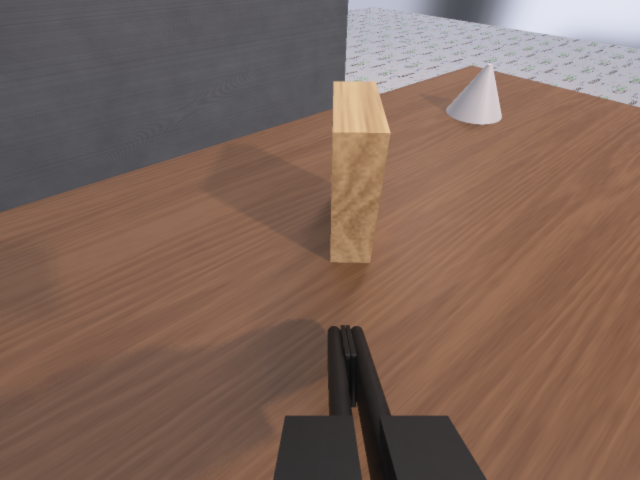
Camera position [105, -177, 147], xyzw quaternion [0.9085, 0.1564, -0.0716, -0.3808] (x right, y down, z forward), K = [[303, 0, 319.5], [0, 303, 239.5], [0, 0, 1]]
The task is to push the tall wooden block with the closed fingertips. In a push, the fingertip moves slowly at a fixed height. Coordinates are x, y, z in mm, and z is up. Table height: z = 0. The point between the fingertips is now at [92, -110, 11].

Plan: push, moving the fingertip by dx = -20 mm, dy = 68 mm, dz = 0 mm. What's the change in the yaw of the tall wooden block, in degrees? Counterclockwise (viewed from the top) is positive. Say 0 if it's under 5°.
0

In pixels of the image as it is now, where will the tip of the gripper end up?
[345, 240]

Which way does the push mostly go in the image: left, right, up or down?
up

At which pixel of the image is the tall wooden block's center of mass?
[352, 174]

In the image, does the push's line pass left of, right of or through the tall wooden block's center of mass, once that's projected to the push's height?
Through it
